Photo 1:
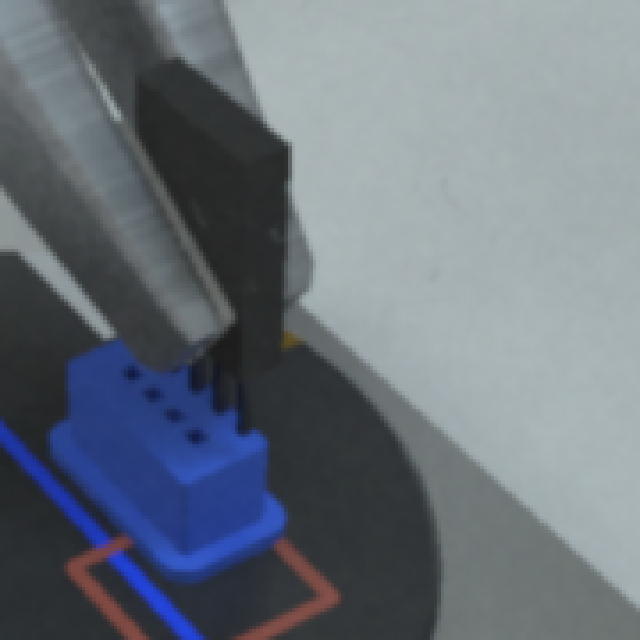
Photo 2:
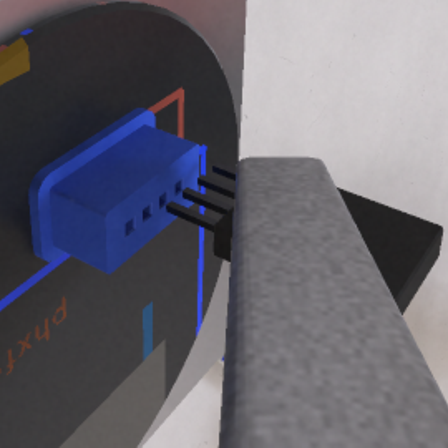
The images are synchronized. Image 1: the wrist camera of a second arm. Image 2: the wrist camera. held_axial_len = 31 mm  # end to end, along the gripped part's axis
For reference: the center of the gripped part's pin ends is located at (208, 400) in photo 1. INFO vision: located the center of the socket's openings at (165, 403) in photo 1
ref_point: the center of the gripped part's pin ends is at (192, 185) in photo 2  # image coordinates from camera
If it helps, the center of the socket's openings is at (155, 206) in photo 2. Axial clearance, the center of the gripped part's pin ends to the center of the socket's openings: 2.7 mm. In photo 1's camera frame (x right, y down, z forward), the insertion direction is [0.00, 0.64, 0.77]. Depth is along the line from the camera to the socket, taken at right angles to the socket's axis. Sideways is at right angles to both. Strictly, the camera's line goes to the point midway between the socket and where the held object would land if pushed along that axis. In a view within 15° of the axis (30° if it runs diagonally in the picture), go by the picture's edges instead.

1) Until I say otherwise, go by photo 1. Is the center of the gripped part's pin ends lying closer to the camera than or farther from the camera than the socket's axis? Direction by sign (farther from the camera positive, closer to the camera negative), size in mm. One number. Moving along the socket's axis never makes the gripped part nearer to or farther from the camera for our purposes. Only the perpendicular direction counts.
-2.6
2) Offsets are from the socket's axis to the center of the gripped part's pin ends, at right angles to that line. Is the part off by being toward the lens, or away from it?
Toward the lens, 2.6 mm.
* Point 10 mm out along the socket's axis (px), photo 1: (164, 317)
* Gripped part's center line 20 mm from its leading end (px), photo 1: (210, 217)
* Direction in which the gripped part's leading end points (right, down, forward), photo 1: [0.00, 0.64, 0.77]
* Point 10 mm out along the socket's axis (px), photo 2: (221, 234)
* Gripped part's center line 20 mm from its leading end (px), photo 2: (331, 242)
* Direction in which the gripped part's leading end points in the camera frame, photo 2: [-0.82, -0.25, 0.51]
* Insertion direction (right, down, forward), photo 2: [-0.82, -0.25, 0.51]
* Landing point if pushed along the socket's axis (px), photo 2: (175, 179)
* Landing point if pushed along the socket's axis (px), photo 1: (208, 422)
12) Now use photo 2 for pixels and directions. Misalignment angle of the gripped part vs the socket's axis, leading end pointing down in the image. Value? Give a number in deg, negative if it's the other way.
0
